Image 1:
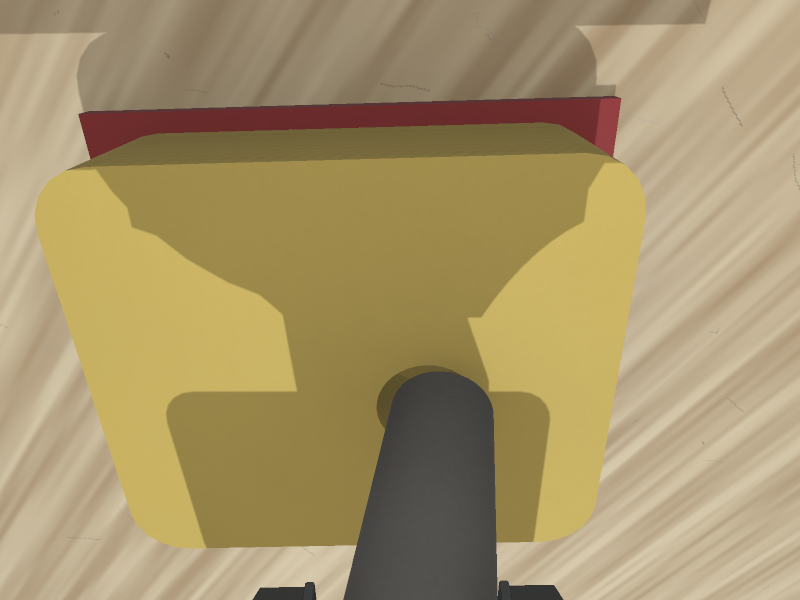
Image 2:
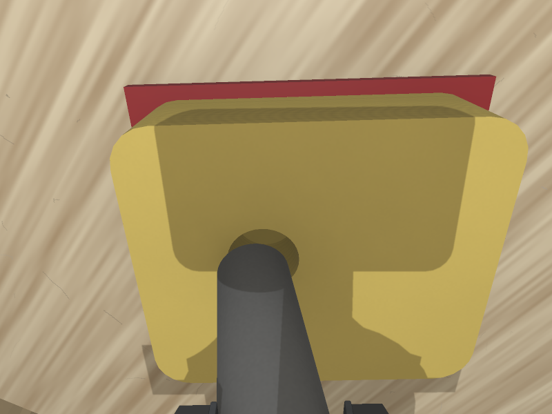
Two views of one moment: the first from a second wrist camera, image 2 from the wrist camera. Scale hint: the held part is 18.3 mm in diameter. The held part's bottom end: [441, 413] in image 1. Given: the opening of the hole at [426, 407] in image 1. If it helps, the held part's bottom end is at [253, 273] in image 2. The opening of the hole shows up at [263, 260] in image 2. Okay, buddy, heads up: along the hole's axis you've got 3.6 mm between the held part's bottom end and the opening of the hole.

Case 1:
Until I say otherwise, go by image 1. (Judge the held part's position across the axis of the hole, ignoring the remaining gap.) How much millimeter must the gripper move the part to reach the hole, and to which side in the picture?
3 mm to the left

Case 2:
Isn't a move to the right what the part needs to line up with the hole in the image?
No

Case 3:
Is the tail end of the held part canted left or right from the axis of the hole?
left

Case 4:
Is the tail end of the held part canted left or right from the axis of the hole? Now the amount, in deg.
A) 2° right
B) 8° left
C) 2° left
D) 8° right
B

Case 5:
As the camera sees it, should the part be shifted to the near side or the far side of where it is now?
the far side

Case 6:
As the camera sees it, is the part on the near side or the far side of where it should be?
the near side

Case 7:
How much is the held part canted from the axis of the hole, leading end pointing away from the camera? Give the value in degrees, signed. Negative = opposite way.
1
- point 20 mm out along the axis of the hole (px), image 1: [432, 488]
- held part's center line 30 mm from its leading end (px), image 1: [426, 554]
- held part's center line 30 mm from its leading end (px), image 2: [266, 370]
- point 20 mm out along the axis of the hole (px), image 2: [260, 313]
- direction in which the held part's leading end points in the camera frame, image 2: [-0.13, -0.45, 0.88]
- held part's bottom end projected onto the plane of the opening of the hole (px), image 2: [253, 265]
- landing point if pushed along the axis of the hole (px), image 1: [440, 400]
